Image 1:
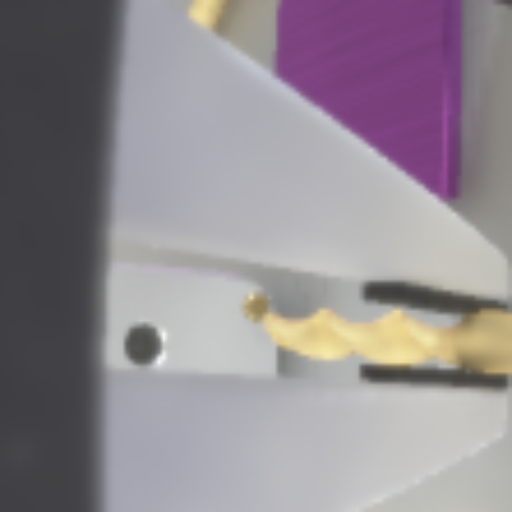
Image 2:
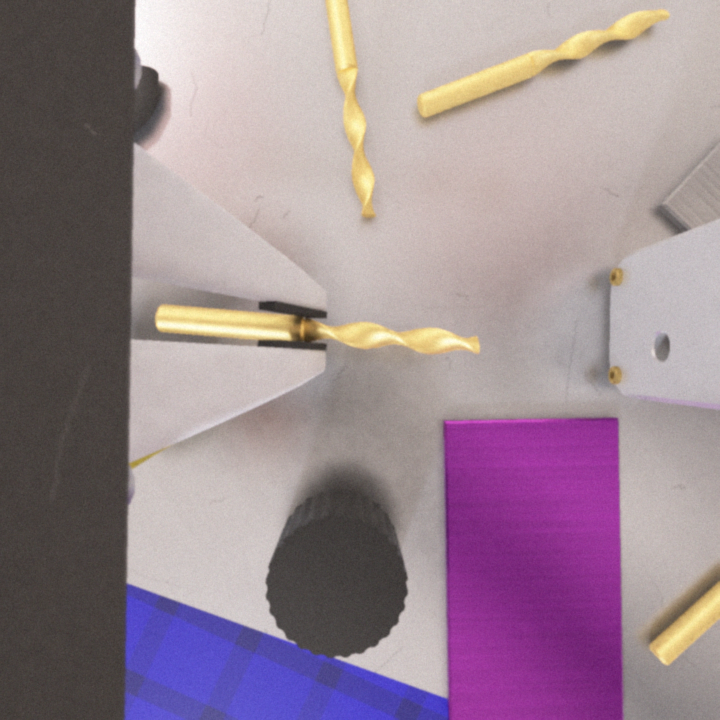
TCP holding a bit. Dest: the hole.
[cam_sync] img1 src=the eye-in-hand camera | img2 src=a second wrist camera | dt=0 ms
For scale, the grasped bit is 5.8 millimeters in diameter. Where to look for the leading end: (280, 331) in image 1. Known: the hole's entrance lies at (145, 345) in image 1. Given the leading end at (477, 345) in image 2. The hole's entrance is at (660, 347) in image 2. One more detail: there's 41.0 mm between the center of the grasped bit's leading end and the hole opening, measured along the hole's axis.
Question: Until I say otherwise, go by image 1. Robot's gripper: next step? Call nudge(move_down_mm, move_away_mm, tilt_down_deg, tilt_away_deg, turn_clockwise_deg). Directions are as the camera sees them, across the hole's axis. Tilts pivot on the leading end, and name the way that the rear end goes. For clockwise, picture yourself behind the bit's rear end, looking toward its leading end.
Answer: nudge(0.3, 0.8, -4, 2, 0)
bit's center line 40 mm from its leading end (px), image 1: (486, 342)
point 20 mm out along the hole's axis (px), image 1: (206, 339)
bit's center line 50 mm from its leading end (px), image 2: (247, 325)
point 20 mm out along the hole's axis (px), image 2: (570, 345)
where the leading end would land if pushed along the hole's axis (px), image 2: (662, 347)
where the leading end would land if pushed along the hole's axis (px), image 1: (140, 343)
